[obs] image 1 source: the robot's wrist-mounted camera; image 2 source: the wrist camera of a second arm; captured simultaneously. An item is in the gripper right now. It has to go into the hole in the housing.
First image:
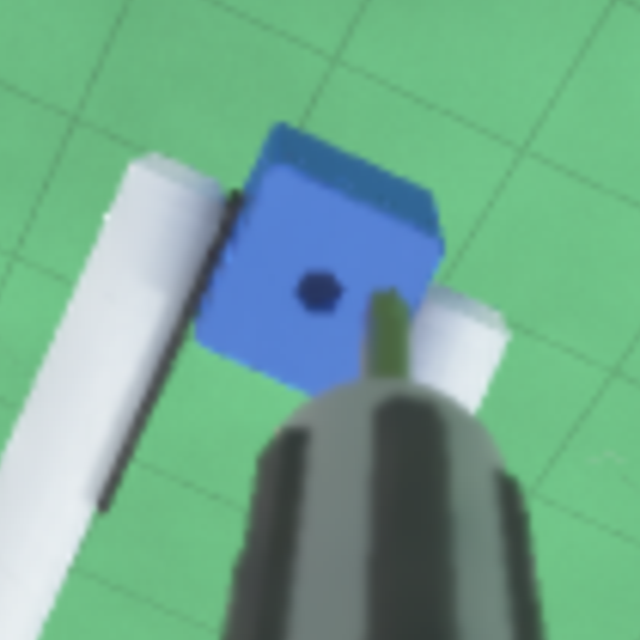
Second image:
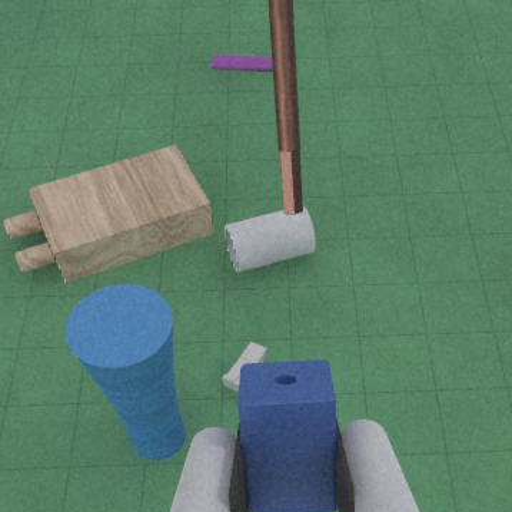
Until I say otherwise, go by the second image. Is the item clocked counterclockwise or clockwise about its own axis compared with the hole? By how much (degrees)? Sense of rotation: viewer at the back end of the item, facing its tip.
Hard to tell from this view: somewhere between 1 degree counterclockwise and 32 degrees counterclockwise. A closer look or another angle would help.
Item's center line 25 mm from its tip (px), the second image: (283, 44)
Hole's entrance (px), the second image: (285, 380)
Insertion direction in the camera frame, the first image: [-0.02, -0.34, 0.94]
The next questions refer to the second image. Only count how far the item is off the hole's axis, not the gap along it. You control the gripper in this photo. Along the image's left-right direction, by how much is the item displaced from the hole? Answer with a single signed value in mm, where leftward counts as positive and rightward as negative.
-3 mm
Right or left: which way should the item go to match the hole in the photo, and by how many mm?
Left, 3 mm
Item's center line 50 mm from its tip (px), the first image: (382, 488)
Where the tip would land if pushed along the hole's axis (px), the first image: (378, 240)
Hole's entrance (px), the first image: (319, 292)
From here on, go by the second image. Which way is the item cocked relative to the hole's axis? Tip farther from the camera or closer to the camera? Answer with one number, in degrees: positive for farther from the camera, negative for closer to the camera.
1
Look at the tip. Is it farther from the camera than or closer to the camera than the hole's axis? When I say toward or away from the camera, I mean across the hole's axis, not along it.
Farther
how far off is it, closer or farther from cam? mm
farther, 6 mm
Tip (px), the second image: (293, 212)
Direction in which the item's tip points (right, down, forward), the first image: [0.01, -0.36, 0.93]
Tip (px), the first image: (386, 308)
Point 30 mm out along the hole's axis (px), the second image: (277, 210)
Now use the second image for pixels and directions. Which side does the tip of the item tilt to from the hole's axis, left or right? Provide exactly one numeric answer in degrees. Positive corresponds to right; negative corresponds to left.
1
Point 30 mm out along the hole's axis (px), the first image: (320, 371)
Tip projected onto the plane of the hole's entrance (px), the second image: (299, 365)
